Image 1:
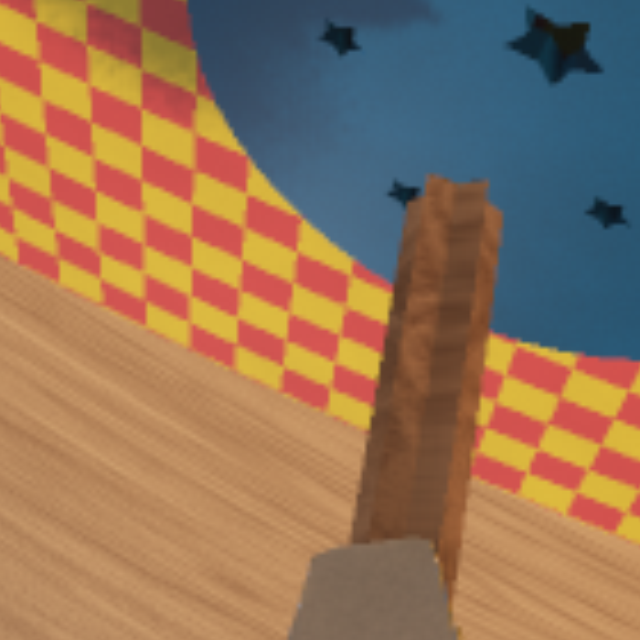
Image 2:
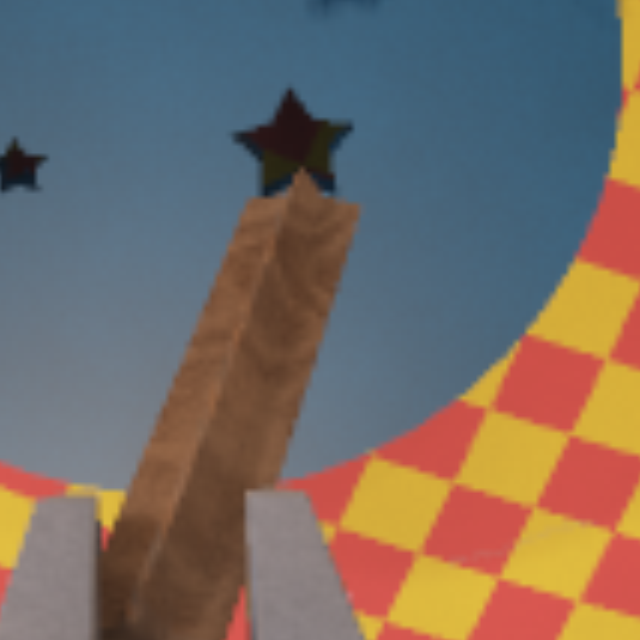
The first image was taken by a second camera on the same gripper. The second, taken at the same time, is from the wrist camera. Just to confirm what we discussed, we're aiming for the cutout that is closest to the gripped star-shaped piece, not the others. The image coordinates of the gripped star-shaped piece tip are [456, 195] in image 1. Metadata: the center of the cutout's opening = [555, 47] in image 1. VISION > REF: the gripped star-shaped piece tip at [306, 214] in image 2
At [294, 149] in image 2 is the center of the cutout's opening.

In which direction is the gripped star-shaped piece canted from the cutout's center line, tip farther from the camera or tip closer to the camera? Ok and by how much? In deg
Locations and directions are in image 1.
Closer, 2°

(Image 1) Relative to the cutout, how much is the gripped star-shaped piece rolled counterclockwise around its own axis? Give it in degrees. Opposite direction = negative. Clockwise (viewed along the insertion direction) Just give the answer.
-4

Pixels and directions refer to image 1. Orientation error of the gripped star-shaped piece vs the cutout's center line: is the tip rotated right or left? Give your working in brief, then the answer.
Tip at [456, 195]
30 mm back along its center line: [419, 445]
If it were straight, that would be at [339, 411]
The difference has a component of 87.4 px right
At about 10.24 px/mm, that's 87.4 / 10.24 = 8.5 mm
Its rear end leans asin(8.5 / 30) = 16° that way, so its tip points left
Final answer: Left
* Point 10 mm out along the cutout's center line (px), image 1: [527, 103]
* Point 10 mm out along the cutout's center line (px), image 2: [293, 178]
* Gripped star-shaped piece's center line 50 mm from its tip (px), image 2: [176, 578]
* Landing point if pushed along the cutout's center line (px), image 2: [308, 133]
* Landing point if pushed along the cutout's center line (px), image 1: [539, 37]

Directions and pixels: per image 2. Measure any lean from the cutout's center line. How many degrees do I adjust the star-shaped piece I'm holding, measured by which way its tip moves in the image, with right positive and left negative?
-9°

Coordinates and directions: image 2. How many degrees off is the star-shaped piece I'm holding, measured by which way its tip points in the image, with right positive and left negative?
9°
